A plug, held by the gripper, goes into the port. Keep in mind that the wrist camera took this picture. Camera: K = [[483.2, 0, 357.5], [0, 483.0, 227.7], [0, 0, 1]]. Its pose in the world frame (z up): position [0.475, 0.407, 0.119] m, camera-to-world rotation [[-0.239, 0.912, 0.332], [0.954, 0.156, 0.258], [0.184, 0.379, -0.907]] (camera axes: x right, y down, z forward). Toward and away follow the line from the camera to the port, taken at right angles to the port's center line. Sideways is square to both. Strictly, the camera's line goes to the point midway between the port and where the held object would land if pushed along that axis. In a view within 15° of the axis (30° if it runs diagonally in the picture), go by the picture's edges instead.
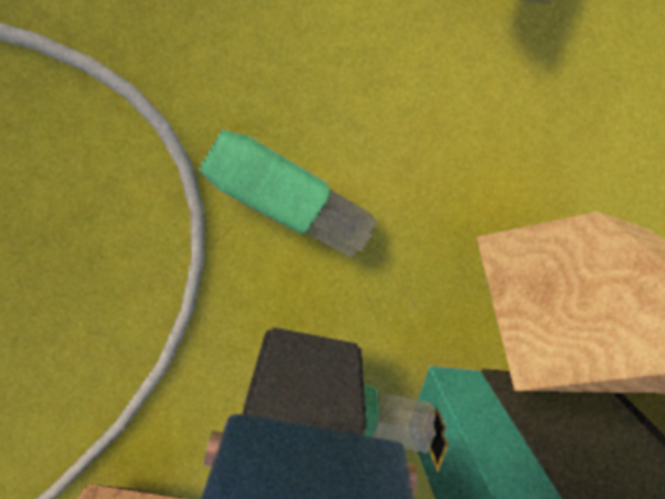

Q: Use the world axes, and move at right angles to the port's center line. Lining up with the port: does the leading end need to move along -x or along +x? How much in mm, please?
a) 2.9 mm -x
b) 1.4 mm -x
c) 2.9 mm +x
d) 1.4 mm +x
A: c
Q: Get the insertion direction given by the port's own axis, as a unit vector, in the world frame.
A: [0.00, 1.00, 0.00]
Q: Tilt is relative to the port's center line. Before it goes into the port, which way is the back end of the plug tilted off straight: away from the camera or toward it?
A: The back end is tilted 7° away from the camera.
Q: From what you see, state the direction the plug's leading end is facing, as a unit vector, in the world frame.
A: [0.00, 0.99, 0.17]
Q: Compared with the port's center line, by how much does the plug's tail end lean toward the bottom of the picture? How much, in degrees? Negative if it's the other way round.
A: -6
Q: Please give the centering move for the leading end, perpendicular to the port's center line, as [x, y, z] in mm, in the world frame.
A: [2.9, 0.0, 0.3]
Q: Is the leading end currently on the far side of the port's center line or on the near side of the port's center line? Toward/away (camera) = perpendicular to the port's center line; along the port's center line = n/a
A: near side
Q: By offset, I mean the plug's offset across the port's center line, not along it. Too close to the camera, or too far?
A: Too close.
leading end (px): [428, 426]
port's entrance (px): [434, 436]
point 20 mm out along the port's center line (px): [362, 432]
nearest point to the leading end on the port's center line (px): [425, 436]
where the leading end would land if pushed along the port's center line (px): [436, 426]
